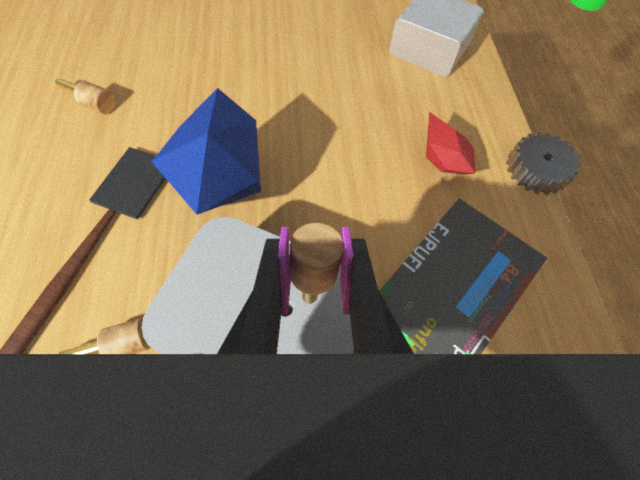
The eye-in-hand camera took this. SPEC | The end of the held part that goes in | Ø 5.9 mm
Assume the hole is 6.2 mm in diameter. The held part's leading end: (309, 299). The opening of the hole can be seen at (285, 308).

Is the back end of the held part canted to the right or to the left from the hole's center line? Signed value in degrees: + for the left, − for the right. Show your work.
Tip at (309, 299)
30 mm back along its center line: (315, 260)
If it were straight, that would be at (308, 269)
The difference has a component of 8.5 px to the right
At about 3.44 px/mm, that's 8.5 / 3.44 = 2.5 mm
Its back end leans asin(2.5 / 30) = 5° that way, so its tip points to the left
Answer: -5
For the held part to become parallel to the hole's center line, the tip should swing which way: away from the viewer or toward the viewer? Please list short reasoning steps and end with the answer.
Tip at (309, 299)
30 mm back along its center line: (315, 260)
If it were straight, that would be at (308, 269)
The difference has a component of 8.0 px away from the viewer
At about 3.21 px/mm, that's 8.0 / 3.21 = 2.5 mm
Its back end leans asin(2.5 / 30) = 5° that way, so its tip points toward the viewer
Answer: Away
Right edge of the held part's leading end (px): (314, 298)
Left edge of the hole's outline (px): (277, 309)
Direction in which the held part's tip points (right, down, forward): [-0.07, 0.51, 0.86]
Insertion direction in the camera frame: [-0.01, 0.43, 0.90]
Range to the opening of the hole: 14.7 cm
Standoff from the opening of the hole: 11.8 mm
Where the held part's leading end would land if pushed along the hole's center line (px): (309, 307)
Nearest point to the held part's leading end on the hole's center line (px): (283, 299)
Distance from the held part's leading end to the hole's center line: 9.4 mm
